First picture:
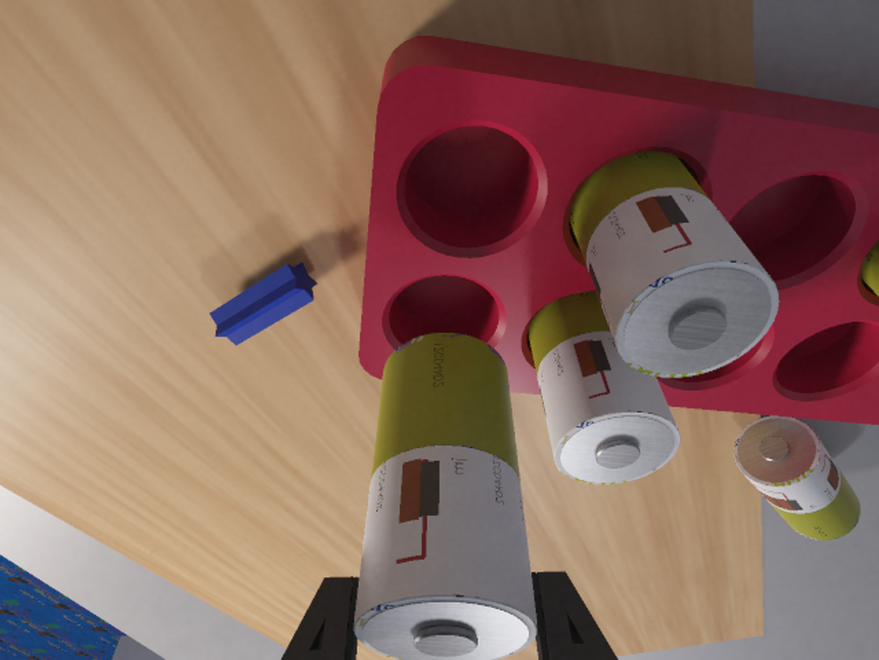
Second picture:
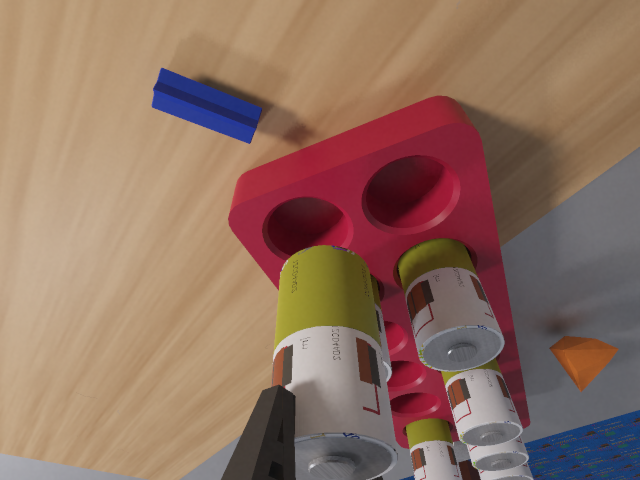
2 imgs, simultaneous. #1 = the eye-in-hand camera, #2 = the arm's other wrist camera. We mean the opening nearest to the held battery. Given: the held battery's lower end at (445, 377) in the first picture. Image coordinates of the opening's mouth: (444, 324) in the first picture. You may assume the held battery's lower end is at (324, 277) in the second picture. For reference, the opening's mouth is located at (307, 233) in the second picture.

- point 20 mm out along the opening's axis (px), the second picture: (307, 277)
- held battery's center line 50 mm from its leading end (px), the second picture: (331, 463)

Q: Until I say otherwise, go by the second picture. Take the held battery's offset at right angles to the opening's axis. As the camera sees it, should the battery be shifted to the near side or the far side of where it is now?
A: the far side

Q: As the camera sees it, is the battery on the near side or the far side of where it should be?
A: the near side
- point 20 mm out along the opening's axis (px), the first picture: (446, 384)

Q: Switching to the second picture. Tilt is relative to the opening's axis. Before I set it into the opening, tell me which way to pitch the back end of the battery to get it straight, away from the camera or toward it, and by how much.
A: Away from the camera by 2°

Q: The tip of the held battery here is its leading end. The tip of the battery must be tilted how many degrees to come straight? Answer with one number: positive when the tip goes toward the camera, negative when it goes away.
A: +2°
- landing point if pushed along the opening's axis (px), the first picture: (442, 305)
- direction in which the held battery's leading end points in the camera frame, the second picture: [-0.01, -0.65, 0.76]

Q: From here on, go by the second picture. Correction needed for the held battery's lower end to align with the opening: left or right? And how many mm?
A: left, 5.0 mm
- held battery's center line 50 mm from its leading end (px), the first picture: (445, 636)
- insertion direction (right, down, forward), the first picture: [-0.02, -0.67, 0.74]
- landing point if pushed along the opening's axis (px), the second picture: (322, 225)

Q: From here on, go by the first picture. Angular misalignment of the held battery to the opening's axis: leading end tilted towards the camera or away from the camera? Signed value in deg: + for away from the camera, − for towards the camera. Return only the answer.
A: 1
